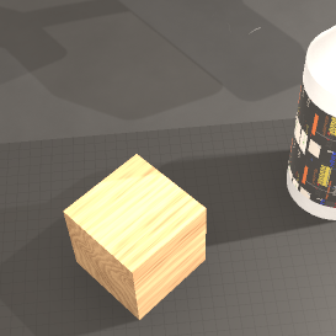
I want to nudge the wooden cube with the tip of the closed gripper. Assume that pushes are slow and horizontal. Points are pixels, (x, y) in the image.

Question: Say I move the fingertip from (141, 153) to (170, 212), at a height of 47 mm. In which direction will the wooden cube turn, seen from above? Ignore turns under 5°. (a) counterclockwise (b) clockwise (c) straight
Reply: b

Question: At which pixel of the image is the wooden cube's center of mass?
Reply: (138, 236)

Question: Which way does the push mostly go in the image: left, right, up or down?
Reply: down
